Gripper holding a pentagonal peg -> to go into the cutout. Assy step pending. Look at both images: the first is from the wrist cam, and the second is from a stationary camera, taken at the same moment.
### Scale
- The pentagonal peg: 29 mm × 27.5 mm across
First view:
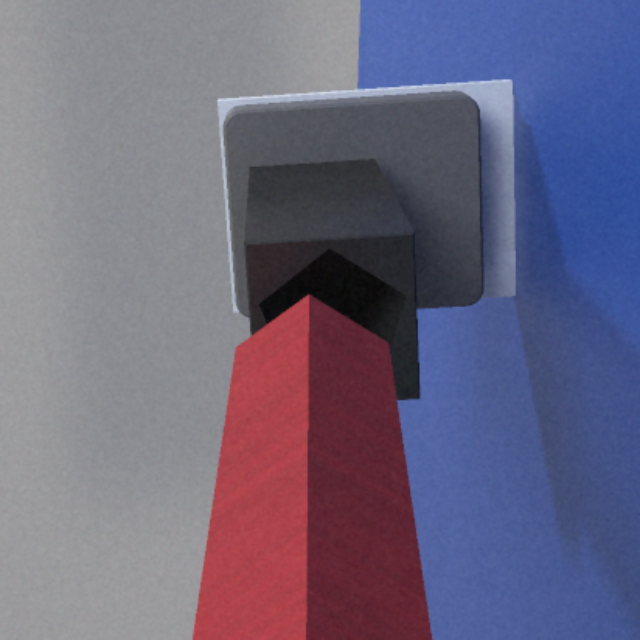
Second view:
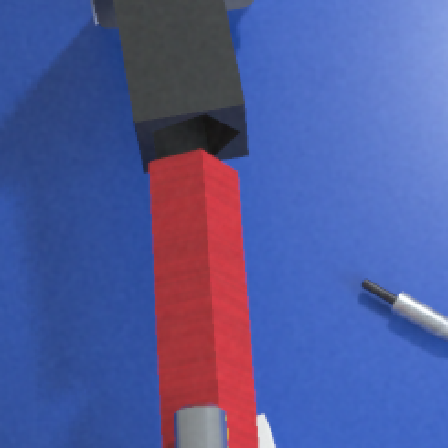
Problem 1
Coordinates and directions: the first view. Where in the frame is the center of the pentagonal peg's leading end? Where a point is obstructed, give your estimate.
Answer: (312, 364)

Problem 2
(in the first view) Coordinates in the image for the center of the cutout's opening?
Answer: (333, 322)

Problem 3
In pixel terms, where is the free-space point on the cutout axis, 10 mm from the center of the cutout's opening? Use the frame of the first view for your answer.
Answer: (336, 339)

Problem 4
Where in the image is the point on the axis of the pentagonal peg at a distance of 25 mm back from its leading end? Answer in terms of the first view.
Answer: (312, 433)

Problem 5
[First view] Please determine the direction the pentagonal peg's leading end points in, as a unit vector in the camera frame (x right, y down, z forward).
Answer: [0.08, -0.32, 0.94]

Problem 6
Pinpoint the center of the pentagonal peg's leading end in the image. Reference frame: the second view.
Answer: (189, 171)

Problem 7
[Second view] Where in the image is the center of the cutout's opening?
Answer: (193, 139)

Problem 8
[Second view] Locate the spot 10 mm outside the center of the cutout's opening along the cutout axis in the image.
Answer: (198, 166)

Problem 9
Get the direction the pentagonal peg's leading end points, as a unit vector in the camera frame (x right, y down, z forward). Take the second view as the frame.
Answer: [-0.09, -0.87, 0.48]

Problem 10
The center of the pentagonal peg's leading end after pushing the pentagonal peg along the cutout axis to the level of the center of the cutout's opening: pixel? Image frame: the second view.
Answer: (182, 133)

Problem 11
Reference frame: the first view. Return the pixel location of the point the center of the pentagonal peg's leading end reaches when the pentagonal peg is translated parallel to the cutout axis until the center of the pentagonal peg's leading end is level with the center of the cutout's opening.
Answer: (309, 338)

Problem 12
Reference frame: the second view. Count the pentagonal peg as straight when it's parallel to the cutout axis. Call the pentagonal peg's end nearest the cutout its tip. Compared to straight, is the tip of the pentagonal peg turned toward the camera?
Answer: No

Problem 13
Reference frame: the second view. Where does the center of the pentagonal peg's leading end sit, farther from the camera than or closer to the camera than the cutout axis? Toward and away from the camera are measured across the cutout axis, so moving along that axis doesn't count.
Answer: Closer

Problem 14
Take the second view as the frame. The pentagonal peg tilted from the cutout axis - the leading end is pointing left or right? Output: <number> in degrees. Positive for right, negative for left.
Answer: 6

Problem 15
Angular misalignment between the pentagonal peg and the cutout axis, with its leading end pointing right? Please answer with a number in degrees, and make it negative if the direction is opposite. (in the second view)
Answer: 6
